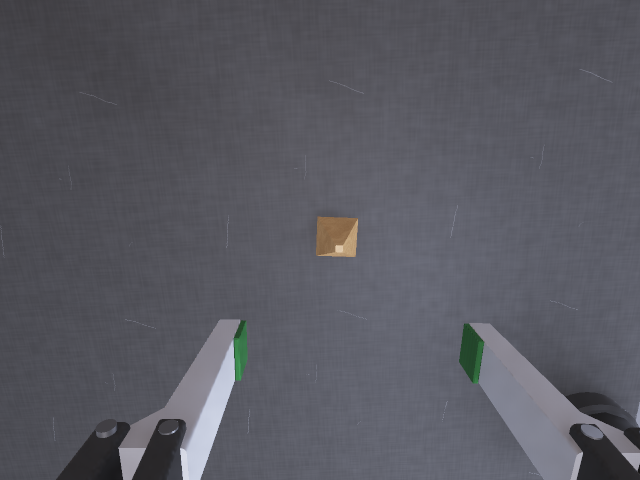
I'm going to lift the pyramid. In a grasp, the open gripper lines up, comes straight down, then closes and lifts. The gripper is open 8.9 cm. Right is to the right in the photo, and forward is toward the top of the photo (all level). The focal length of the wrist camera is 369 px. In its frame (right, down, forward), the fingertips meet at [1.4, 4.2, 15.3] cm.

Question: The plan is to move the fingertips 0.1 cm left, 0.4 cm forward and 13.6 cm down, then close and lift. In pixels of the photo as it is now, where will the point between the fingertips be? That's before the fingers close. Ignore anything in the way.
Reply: [335, 244]

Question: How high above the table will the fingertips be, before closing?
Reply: 2.2 cm

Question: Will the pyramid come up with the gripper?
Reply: Yes
